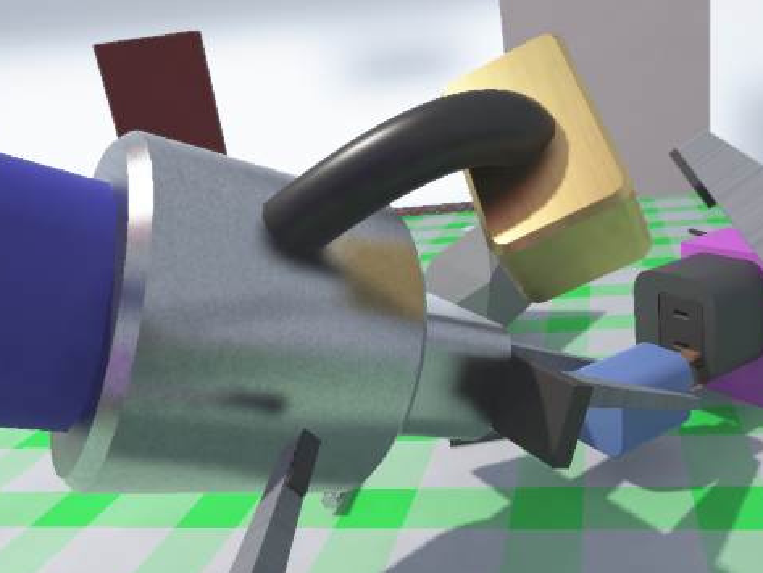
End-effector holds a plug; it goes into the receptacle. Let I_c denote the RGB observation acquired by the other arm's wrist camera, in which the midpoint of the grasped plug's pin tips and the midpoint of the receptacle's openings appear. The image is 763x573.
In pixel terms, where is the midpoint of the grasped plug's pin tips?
[693, 367]
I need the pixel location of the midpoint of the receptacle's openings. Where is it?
[680, 330]
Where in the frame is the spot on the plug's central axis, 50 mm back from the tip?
[598, 412]
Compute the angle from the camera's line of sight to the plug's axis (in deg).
44 degrees
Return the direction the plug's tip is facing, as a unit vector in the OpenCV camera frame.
[0.80, -0.27, 0.53]
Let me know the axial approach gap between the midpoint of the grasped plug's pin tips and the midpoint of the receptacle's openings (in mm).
1.5 mm
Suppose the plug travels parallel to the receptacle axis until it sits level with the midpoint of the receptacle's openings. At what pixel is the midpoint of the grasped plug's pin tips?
[696, 366]
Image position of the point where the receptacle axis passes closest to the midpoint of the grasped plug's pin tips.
[677, 331]
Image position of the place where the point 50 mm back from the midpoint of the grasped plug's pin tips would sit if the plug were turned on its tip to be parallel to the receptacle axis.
[594, 412]
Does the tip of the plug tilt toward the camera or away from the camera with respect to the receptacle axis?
Away
